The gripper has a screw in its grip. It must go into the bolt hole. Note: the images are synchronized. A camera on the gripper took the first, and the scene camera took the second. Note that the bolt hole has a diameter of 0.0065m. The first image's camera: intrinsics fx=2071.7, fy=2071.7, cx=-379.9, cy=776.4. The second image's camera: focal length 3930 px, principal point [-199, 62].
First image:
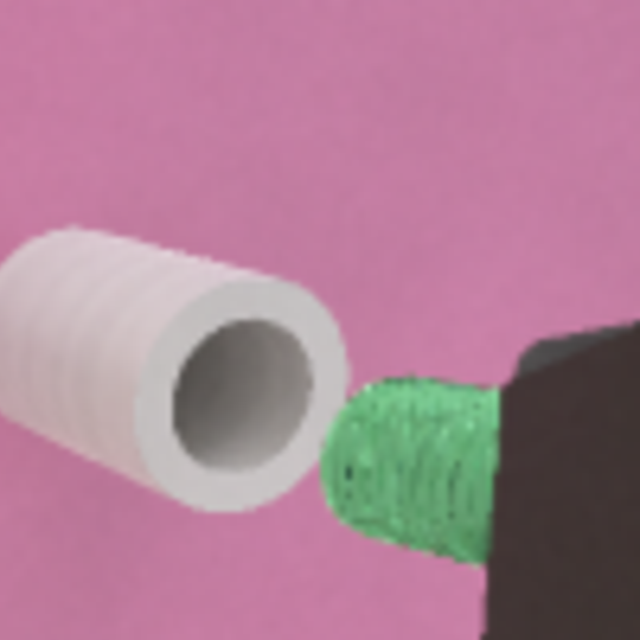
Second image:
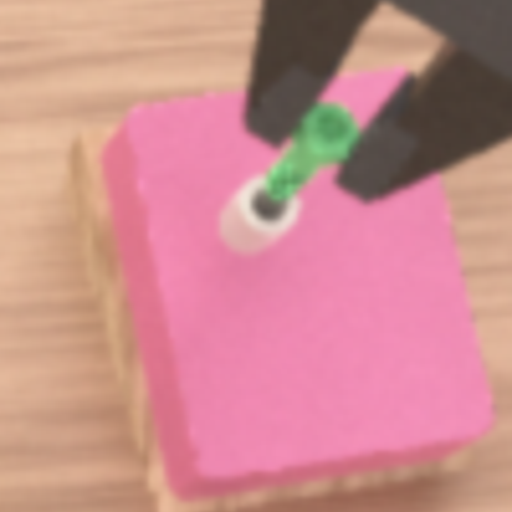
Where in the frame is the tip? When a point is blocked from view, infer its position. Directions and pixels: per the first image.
[387, 456]
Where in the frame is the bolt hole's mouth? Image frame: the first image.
[242, 397]
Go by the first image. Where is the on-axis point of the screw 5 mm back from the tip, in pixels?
[476, 474]
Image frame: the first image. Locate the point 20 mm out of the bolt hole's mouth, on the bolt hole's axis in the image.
[560, 514]
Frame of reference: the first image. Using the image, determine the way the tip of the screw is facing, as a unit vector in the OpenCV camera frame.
[-0.26, -0.27, 0.93]
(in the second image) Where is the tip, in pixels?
[281, 184]
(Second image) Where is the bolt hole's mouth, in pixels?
[269, 203]
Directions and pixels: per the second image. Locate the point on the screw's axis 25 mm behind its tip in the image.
[326, 133]
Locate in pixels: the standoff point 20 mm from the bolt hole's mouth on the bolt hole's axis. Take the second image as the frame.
[298, 175]
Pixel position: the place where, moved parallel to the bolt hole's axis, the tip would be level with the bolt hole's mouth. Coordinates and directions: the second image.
[264, 200]
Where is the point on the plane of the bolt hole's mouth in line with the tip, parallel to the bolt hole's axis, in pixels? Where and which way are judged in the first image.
[221, 395]
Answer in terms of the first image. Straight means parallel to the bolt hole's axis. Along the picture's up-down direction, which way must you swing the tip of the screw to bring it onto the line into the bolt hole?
Upward
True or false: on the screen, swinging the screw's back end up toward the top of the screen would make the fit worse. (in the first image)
True
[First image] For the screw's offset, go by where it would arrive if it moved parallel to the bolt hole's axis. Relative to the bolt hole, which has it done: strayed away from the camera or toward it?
toward
